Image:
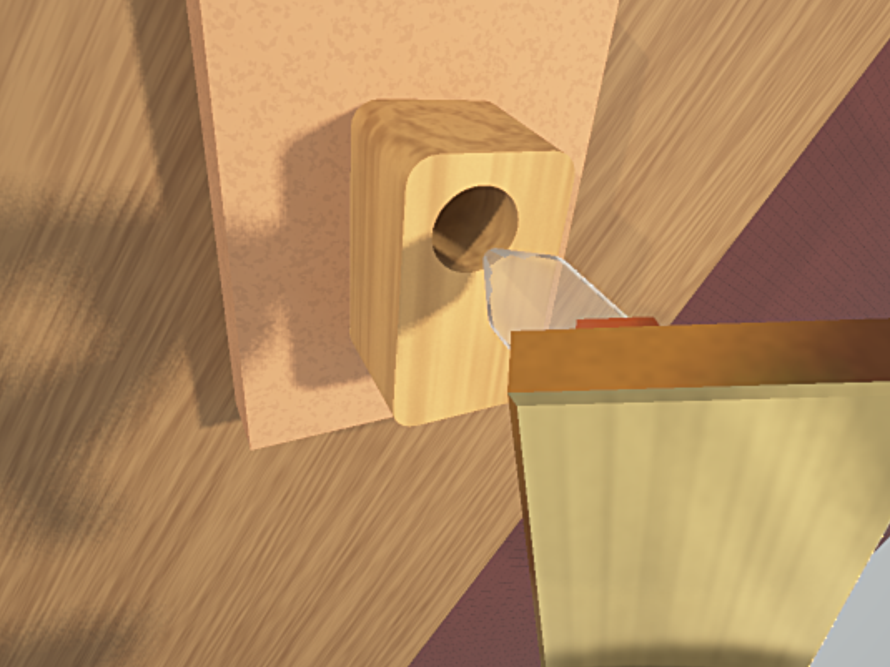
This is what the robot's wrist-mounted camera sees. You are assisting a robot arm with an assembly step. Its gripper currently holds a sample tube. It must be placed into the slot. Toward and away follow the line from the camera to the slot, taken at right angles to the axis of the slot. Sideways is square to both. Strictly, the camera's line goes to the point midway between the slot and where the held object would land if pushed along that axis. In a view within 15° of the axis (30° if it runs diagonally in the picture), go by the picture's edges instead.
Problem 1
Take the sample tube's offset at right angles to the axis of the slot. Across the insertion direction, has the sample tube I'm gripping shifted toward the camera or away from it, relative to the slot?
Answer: It has shifted away from the camera.
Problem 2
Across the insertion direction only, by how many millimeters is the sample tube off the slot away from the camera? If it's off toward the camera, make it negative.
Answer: +5 mm
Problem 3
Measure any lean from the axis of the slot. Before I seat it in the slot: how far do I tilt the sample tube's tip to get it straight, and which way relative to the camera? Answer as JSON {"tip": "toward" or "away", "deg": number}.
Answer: {"tip": "toward", "deg": 2}
